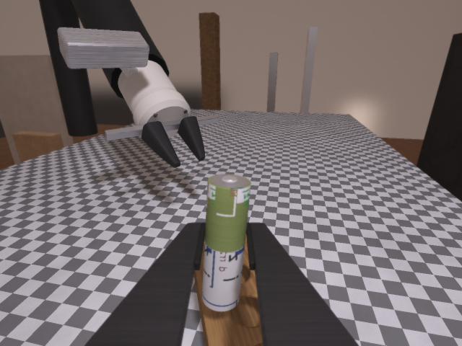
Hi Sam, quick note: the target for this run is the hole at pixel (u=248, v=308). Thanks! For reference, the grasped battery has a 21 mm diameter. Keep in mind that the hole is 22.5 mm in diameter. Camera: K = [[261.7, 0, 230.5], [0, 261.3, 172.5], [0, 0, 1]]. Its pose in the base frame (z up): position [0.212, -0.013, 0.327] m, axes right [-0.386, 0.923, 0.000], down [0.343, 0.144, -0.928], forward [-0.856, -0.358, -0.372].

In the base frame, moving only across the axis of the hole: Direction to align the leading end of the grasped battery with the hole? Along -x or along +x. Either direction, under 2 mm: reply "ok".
-x

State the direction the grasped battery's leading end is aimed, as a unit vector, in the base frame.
[0.09, -0.04, -0.99]

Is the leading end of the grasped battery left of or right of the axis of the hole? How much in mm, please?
16.6 mm left

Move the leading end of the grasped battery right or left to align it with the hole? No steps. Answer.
right

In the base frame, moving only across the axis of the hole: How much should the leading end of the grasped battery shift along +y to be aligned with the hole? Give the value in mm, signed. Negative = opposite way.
+13.1

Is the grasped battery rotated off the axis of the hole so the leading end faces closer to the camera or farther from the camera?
closer

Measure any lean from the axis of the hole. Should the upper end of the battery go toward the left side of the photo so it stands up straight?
Yes

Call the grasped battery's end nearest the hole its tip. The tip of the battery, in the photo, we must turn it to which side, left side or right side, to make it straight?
right

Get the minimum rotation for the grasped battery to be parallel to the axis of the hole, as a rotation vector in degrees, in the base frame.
[2, 5, 0]

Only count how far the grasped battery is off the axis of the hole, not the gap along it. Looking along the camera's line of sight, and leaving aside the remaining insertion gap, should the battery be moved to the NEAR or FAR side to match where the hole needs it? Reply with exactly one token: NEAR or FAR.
FAR

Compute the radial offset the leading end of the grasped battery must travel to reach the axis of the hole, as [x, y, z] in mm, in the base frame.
[-11.9, 13.1, 0.0]
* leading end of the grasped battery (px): (220, 297)
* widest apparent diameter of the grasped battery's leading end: 37 px
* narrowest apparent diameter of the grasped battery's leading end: 28 px
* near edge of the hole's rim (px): (249, 325)
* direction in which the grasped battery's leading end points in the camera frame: [-0.07, 0.95, 0.31]
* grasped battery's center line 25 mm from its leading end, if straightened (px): (219, 261)
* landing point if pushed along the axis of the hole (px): (221, 316)
